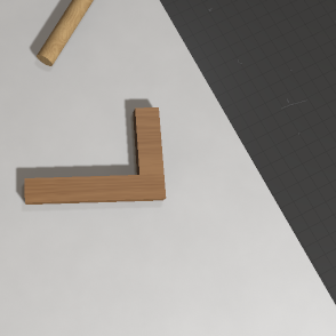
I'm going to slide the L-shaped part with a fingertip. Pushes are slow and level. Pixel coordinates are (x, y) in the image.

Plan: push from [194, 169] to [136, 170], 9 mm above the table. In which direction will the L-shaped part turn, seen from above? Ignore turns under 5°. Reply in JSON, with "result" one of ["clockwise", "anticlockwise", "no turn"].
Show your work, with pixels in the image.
In the image, it goes mostly left.
The center of mass is at [112, 173].
The push's line passes through the center of mass.
Pushing left, through the center of mass, slides it with almost no turn.
Answer: {"result": "no turn"}
